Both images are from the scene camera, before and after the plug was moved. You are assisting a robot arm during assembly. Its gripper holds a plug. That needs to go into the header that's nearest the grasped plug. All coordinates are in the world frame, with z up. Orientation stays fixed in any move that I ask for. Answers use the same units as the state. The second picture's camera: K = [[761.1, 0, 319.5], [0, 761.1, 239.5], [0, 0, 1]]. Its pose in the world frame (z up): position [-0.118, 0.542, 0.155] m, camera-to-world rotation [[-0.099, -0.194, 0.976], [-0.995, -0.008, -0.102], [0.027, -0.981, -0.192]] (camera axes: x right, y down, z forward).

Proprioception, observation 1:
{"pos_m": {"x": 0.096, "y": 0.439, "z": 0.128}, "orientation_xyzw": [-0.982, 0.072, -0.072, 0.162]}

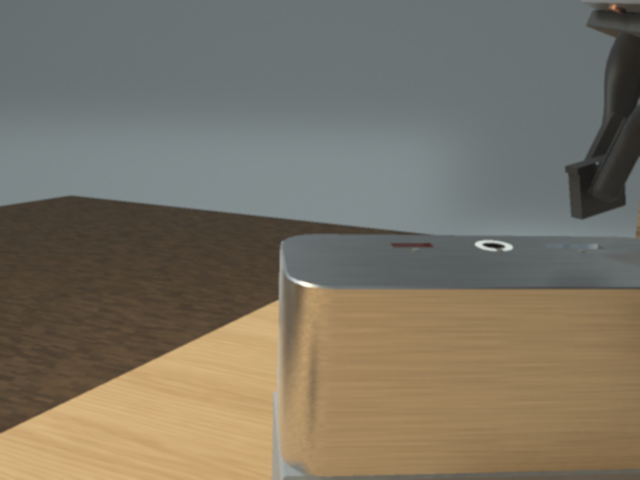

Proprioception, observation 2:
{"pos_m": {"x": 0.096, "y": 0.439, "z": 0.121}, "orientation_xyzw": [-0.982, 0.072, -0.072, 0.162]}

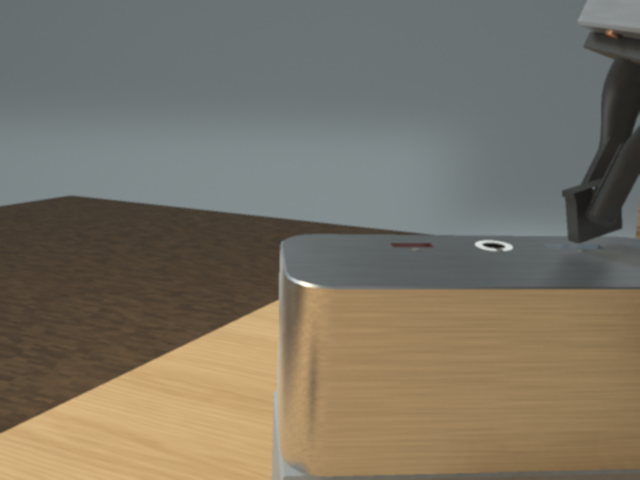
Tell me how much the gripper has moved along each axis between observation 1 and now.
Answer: {"x": 0.000, "y": 0.000, "z": -0.007}
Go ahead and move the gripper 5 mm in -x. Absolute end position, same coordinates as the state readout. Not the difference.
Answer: {"x": 0.091, "y": 0.439, "z": 0.121}
